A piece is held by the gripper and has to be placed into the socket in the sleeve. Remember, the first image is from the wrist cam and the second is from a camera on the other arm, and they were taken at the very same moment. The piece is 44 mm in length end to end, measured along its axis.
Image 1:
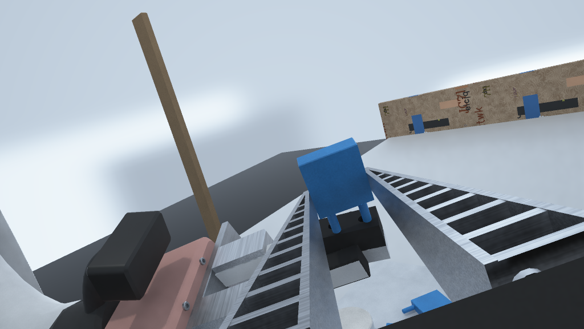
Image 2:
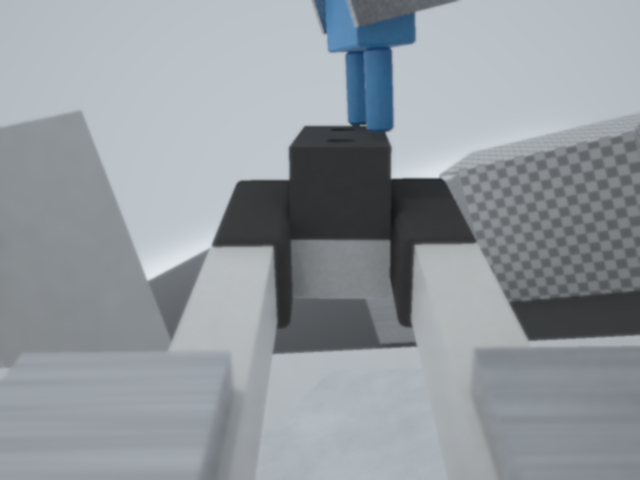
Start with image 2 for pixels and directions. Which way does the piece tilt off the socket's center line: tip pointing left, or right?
Right
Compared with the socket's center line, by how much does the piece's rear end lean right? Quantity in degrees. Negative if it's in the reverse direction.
-2.3
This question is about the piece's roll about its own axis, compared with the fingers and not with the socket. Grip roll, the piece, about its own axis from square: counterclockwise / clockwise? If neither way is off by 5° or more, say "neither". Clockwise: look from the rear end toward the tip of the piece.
neither
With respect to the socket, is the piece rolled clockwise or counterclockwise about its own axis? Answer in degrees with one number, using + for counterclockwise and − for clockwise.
+11.7
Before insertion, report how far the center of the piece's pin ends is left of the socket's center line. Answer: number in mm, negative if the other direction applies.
-5
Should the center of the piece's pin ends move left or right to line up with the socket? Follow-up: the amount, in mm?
5 mm left
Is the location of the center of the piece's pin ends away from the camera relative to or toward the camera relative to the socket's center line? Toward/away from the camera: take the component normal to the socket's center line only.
Away
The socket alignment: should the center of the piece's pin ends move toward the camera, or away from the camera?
Toward
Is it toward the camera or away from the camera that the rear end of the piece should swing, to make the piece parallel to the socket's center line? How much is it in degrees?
1.0° toward
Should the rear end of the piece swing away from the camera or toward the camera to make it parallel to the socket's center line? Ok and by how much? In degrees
1.0° toward
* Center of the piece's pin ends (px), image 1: (352, 225)
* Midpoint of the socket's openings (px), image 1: (347, 222)
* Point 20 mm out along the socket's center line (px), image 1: (335, 192)
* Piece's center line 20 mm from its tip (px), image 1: (341, 194)
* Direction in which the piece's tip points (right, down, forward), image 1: [0.35, 0.83, 0.43]
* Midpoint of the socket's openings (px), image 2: (342, 134)
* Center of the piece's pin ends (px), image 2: (369, 127)
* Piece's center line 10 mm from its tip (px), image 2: (367, 69)
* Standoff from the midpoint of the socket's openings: 1 mm
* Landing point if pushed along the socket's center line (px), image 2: (369, 132)
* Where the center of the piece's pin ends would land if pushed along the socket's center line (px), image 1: (352, 227)
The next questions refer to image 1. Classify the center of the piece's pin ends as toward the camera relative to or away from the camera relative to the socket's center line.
Toward
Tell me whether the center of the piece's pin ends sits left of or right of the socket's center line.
Right
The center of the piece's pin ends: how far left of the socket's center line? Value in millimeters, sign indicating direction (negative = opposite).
-2
